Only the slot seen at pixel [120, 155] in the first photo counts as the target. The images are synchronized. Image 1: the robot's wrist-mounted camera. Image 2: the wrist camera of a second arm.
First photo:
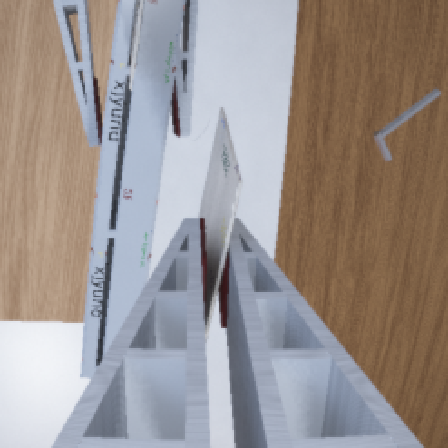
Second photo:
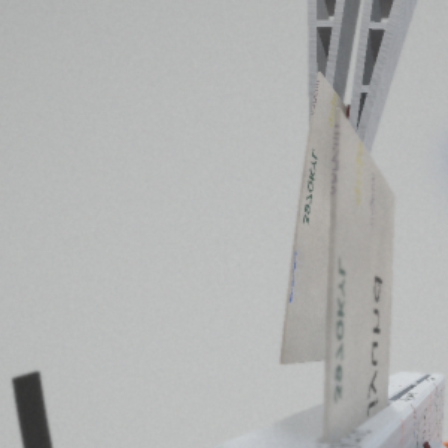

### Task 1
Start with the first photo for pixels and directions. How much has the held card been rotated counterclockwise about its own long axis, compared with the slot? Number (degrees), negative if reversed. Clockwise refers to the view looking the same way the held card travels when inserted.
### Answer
-2.8
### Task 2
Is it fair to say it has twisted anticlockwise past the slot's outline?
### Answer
No
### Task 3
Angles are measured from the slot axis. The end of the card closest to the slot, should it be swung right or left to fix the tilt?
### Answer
It should be swung left.
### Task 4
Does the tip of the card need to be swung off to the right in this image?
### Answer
No.
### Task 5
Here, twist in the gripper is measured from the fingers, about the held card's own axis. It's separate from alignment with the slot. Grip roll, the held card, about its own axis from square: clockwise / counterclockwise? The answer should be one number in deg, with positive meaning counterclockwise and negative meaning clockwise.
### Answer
-10.1
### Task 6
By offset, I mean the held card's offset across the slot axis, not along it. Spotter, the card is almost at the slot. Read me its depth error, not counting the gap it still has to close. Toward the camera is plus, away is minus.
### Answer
-12.5 mm
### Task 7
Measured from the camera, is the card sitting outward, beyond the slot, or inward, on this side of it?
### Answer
Outward
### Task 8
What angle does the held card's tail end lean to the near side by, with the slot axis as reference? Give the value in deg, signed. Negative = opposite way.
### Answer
1.1
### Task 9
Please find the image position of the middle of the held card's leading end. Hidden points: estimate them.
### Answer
(206, 183)
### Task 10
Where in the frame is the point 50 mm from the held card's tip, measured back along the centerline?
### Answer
(210, 238)
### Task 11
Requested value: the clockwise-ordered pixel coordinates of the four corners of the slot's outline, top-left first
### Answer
(126, 75), (133, 76), (115, 230), (109, 229)
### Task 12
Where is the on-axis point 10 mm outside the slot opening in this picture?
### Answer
(120, 163)
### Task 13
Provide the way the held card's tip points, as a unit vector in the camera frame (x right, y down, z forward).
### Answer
[-0.01, -0.30, 0.95]
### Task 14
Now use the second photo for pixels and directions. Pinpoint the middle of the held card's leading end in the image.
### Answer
(314, 361)
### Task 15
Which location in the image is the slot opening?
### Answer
(403, 390)
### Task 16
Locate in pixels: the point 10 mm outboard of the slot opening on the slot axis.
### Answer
(404, 357)
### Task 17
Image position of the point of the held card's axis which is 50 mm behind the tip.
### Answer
(332, 208)
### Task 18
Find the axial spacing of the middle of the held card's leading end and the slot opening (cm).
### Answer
0.75 cm
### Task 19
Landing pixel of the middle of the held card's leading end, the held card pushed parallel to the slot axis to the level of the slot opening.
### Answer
(313, 384)
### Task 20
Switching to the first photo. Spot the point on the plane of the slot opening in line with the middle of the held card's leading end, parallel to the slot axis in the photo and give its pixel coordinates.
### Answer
(203, 177)
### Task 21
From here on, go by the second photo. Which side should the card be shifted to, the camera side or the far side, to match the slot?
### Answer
The camera side, 10.9 mm.
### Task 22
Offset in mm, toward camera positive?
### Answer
-10.9 mm
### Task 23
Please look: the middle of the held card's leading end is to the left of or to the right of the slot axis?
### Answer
Left
